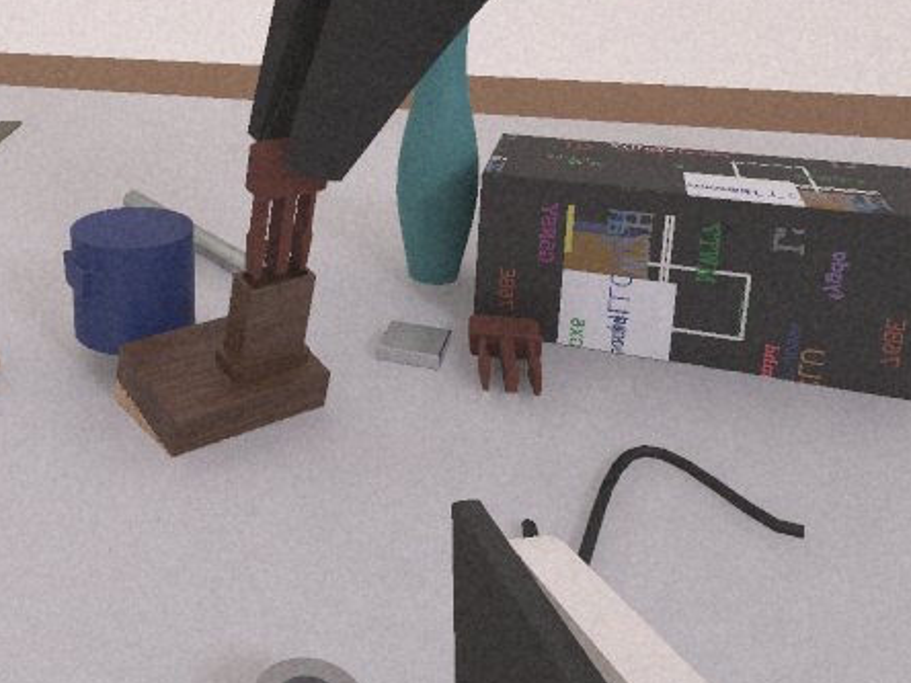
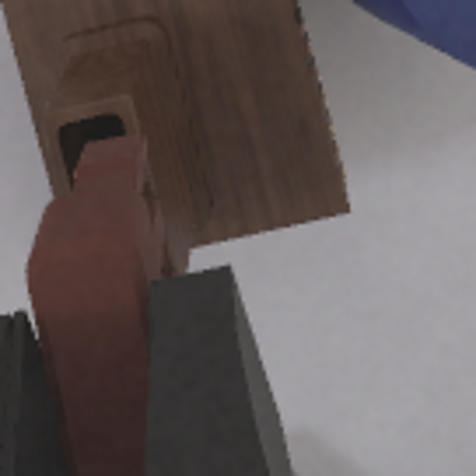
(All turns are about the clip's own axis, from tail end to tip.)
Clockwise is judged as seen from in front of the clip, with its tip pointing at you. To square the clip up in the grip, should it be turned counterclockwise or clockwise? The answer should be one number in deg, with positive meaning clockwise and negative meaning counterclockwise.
3.1
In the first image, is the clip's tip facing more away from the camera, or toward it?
Away
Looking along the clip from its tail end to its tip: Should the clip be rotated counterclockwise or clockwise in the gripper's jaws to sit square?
Counterclockwise
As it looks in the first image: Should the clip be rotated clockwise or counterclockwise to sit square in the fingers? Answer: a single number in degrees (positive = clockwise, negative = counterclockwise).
-3.1
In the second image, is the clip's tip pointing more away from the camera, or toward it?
Away
